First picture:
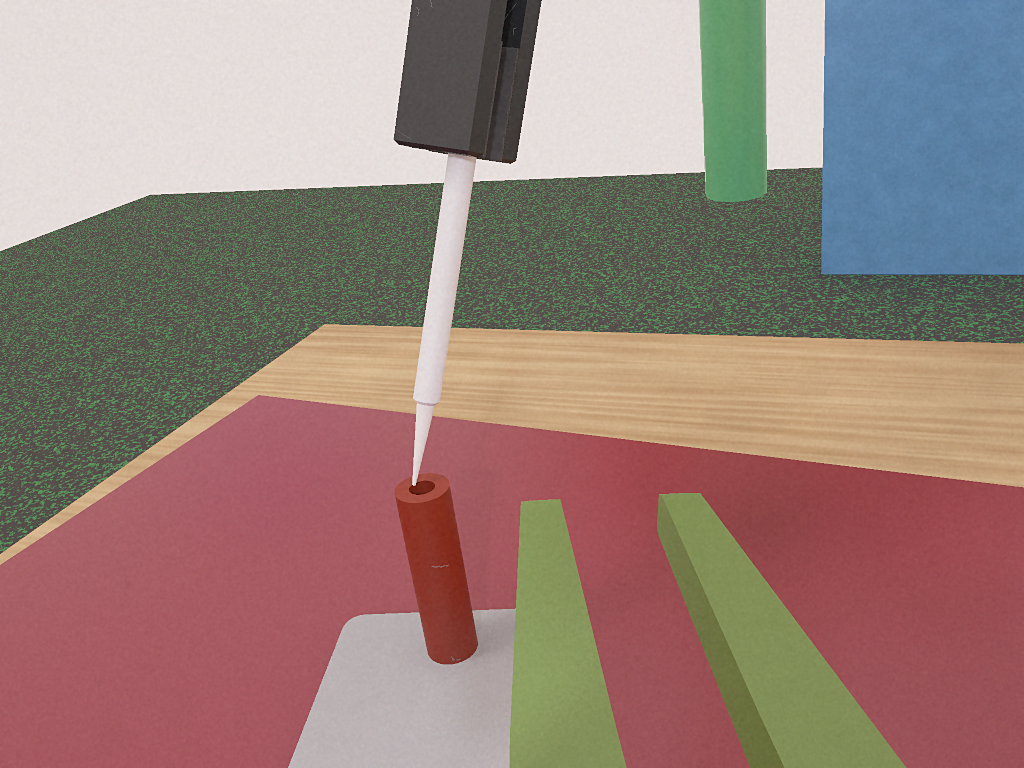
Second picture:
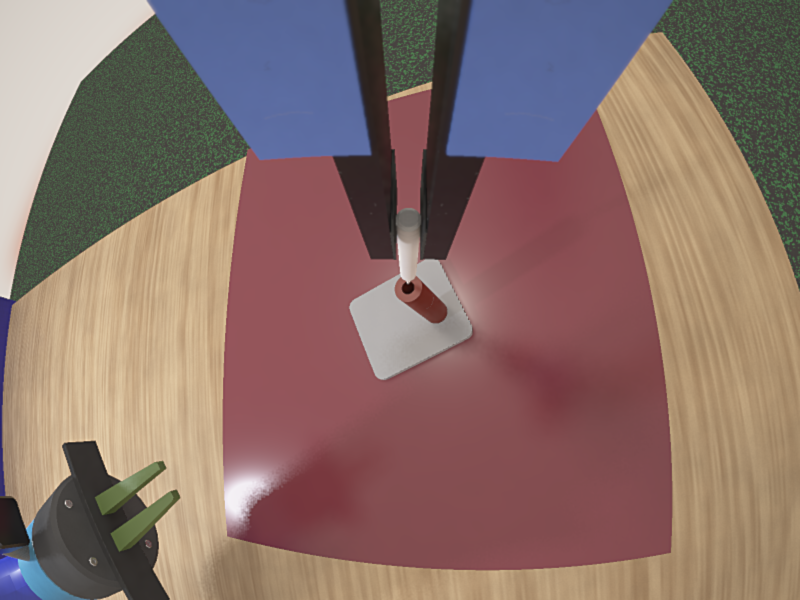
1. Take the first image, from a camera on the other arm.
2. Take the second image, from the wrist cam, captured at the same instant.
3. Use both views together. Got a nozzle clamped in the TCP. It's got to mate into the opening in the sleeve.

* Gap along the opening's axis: 0.3 mm
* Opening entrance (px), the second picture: (408, 287)
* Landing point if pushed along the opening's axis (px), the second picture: (408, 282)
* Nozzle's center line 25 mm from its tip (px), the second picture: (408, 273)
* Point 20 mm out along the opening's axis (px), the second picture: (394, 276)
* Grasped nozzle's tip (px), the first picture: (414, 484)
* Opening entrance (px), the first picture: (421, 487)
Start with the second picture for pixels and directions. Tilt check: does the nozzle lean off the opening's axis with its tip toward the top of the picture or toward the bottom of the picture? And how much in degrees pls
Up, 8°
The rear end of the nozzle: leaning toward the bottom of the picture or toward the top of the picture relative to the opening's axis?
Down
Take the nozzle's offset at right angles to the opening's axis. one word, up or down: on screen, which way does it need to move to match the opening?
down
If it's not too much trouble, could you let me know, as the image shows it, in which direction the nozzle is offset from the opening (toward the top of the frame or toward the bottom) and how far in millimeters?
Toward the top of the frame, 2.7 mm
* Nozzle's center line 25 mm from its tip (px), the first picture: (426, 398)
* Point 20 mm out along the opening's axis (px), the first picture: (409, 423)
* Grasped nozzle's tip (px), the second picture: (408, 282)
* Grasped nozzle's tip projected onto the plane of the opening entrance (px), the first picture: (414, 485)
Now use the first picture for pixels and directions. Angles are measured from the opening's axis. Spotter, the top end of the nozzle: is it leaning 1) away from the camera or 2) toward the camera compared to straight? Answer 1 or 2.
1
